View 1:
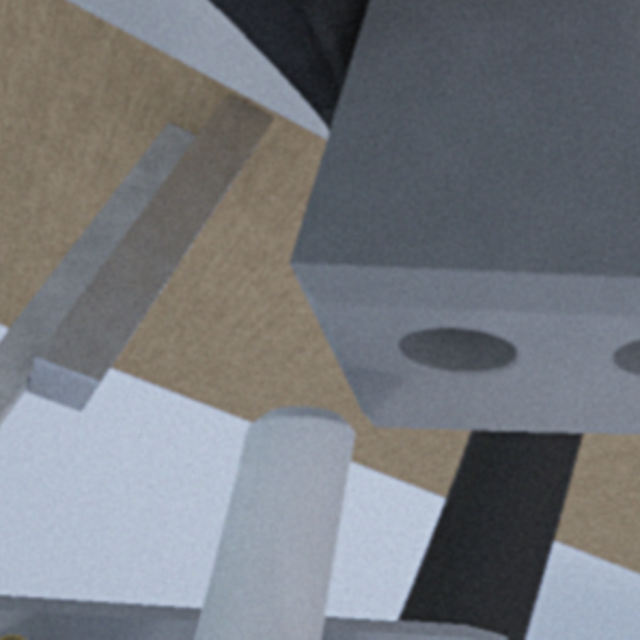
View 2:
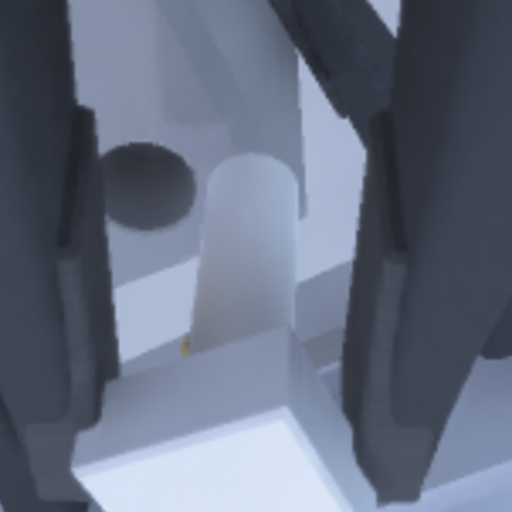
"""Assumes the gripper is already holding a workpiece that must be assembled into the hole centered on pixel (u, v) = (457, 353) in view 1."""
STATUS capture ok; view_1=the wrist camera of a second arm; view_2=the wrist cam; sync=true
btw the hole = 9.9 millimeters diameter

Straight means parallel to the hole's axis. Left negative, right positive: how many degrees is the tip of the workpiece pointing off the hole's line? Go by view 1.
-3°

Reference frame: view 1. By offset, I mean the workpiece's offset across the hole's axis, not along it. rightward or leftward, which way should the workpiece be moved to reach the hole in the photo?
rightward

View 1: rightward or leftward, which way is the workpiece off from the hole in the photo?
leftward

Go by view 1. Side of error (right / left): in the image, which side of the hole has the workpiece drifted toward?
Left
